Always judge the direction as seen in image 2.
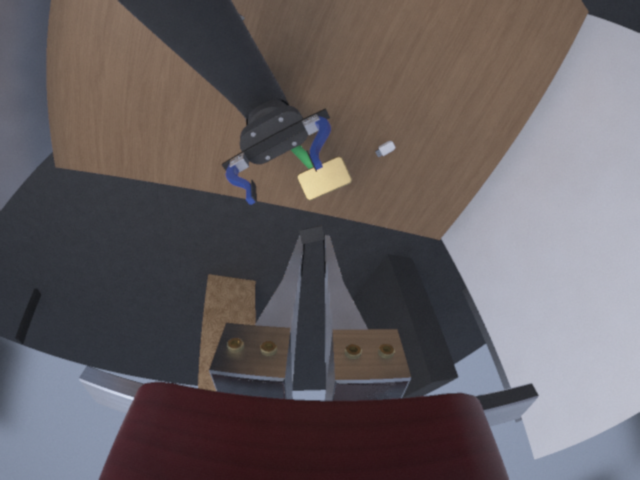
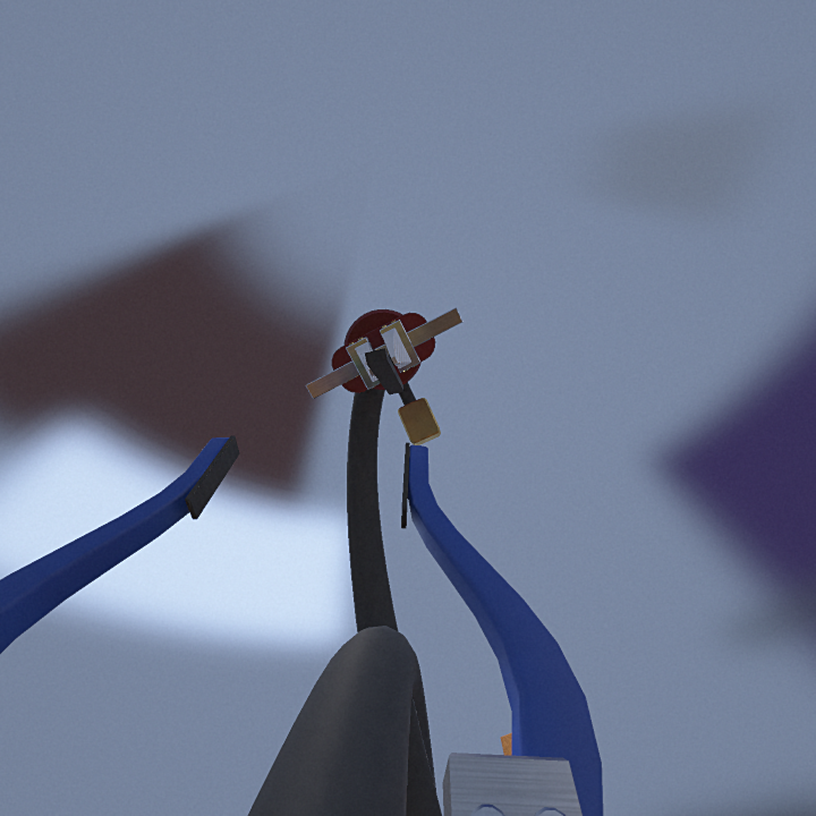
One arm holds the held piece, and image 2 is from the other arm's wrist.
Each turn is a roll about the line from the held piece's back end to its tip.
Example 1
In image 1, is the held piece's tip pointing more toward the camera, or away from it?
Away
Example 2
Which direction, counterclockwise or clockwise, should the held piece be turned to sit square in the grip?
Counterclockwise
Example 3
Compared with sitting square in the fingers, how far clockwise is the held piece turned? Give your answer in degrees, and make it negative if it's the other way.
14.1
